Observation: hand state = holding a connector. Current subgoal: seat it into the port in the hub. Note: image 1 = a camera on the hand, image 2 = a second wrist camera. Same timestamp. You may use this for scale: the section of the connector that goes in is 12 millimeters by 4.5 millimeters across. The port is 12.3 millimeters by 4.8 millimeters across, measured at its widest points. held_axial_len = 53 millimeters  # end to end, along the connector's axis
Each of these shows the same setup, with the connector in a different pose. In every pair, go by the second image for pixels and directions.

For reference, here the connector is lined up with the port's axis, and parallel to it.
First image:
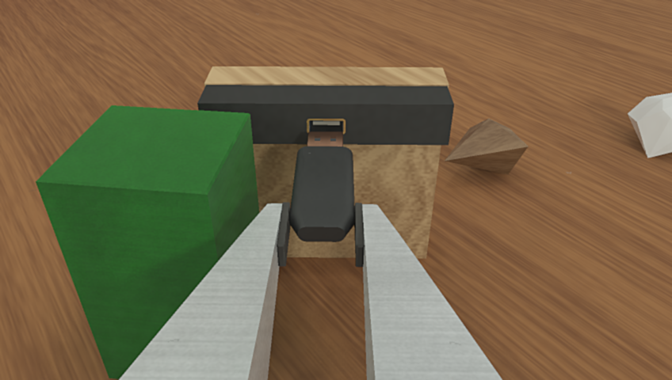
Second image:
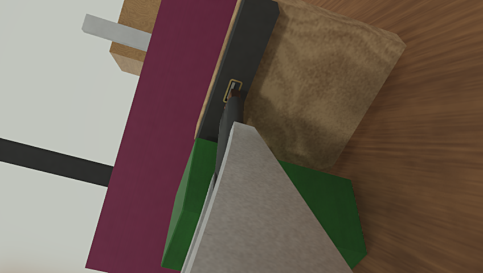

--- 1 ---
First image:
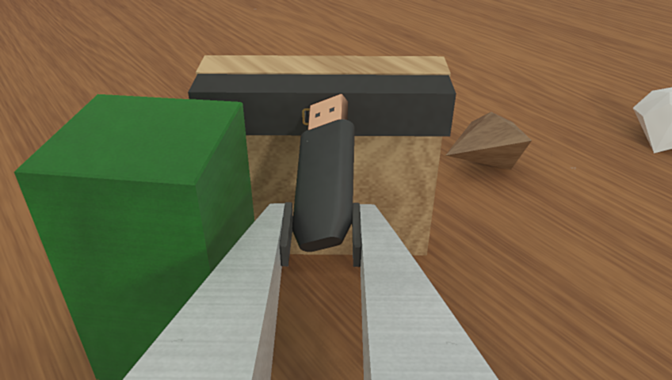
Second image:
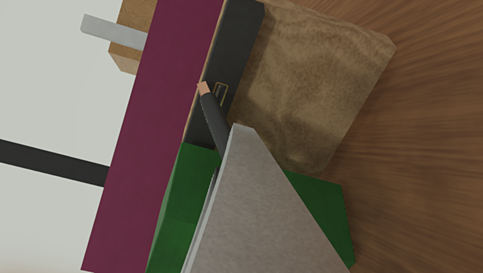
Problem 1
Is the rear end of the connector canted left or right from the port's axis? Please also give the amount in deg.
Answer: 20° right
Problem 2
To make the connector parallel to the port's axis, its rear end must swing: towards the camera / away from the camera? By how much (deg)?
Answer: 5° towards
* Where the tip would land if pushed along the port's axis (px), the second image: (204, 86)

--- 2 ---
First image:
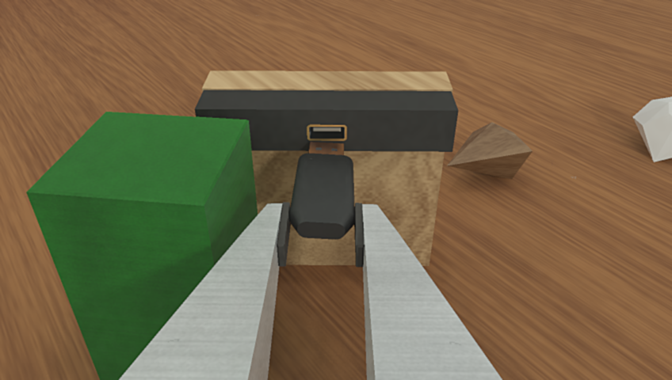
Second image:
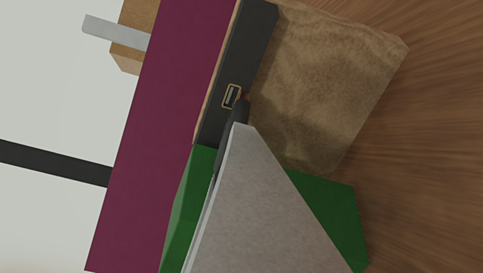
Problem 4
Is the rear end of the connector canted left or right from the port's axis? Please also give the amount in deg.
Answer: 6° left
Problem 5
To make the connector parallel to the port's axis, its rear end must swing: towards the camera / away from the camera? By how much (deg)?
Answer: 1° away
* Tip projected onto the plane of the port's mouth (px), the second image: (241, 100)
